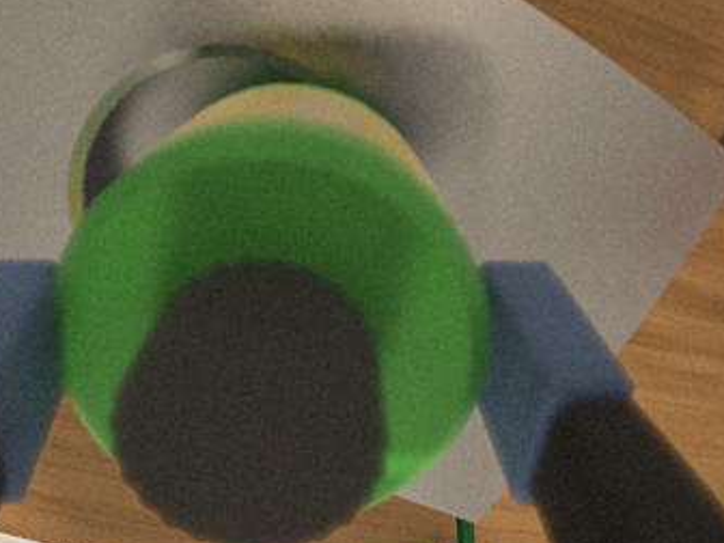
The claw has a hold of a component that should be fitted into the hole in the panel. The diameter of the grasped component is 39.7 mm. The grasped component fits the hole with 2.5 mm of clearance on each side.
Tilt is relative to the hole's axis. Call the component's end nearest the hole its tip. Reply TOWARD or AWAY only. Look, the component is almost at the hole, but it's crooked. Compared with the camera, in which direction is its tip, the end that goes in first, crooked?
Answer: AWAY
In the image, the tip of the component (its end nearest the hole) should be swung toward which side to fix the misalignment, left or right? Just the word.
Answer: left
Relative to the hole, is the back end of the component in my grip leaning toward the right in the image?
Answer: No
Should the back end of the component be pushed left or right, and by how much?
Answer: Right, 3°
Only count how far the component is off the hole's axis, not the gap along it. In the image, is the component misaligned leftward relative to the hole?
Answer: No
